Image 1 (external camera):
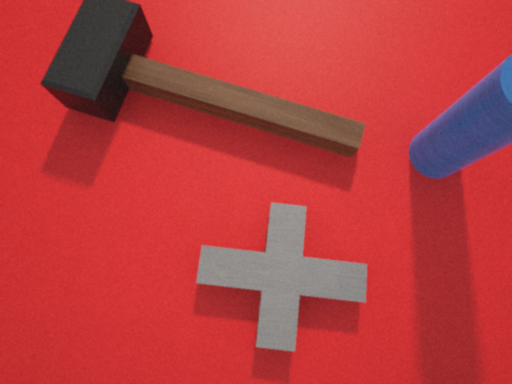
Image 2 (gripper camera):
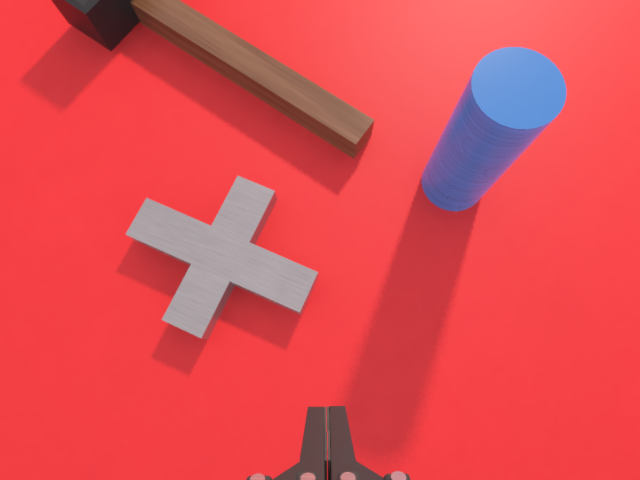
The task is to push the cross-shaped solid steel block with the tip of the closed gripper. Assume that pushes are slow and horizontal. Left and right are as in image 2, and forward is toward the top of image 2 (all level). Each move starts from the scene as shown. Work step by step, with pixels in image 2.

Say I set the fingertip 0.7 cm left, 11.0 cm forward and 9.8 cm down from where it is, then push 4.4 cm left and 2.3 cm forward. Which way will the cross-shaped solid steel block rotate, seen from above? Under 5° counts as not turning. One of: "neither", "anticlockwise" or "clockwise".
Center of mass: (223, 255)
Path: (314, 225) to (249, 193)
Looking along the push, its line passes 4.6 cm right of the center of mass.
Pushing on the right turns it counterclockwise.
Answer: anticlockwise

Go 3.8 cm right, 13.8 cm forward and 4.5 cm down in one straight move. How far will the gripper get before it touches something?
Path of the gripper's tip: (326, 423) to (393, 149)
Height above the table: 10.5 cm to 6.1 cm
Nothing is in the way.
Answer: All the way
